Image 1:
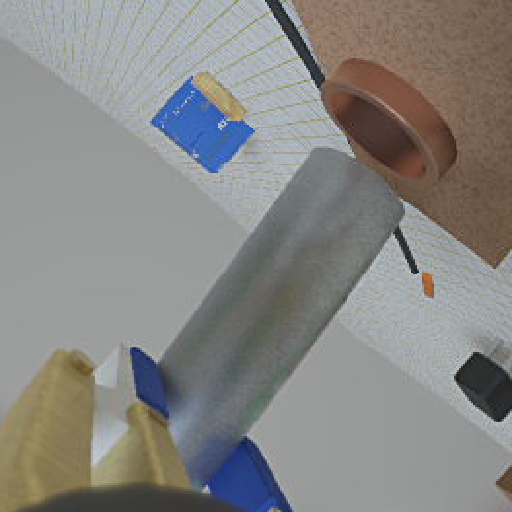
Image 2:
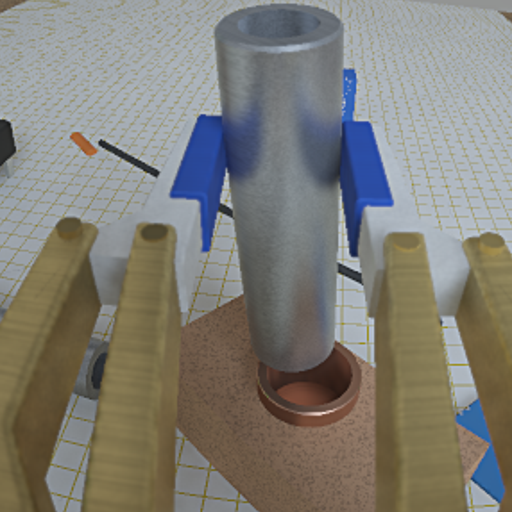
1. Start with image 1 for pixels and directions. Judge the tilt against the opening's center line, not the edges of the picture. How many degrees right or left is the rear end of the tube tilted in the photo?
5° right.
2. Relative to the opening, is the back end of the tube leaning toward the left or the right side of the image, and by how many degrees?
Toward the right side, 5 degrees
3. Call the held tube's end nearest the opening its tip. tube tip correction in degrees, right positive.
5
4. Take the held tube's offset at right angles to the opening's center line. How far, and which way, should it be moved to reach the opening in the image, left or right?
3.9 mm left
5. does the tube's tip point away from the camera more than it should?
yes
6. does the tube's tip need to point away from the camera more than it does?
no
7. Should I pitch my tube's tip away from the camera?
No.
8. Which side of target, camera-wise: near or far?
Far.
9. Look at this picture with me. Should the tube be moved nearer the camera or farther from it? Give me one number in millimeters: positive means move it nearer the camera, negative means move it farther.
+7.7 mm
